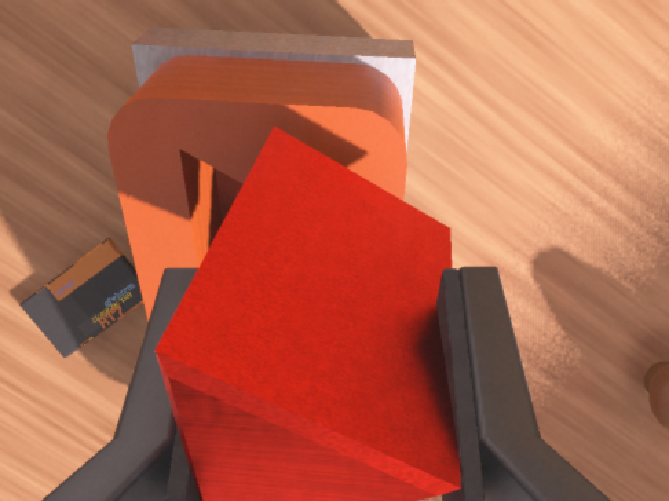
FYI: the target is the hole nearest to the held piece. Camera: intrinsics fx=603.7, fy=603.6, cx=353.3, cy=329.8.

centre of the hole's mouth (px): (246, 240)
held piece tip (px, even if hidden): (338, 219)
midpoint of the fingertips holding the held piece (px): (332, 304)
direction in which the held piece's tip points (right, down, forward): [0.10, -0.64, 0.76]
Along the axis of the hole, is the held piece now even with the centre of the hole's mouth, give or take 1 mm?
no
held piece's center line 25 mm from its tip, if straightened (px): (329, 305)
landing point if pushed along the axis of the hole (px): (341, 191)
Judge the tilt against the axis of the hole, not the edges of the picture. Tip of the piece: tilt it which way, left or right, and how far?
4° to the left
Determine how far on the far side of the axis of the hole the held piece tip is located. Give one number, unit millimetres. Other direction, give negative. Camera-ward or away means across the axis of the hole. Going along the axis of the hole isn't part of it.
-15.9
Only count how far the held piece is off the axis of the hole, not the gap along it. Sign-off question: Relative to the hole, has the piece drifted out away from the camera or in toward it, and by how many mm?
In toward the camera, 15.9 mm
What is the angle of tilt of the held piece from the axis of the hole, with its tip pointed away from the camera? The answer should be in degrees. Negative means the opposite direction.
-1
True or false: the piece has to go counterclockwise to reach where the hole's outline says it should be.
False.
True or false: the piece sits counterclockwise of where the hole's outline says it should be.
True.
